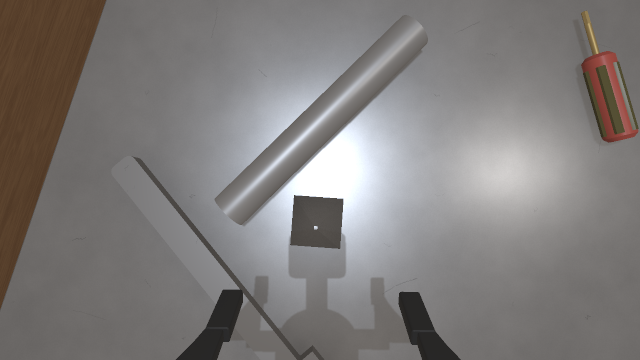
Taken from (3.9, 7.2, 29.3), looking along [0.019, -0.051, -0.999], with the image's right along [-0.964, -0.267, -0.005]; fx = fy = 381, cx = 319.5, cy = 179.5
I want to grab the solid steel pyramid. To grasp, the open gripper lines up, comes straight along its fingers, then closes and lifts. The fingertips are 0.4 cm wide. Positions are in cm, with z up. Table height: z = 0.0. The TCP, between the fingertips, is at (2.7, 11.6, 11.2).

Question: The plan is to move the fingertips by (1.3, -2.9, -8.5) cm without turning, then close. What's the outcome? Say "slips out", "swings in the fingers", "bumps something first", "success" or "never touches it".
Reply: success

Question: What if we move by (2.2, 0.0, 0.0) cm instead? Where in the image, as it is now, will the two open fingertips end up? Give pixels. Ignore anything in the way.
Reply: (197, 282) and (352, 284)
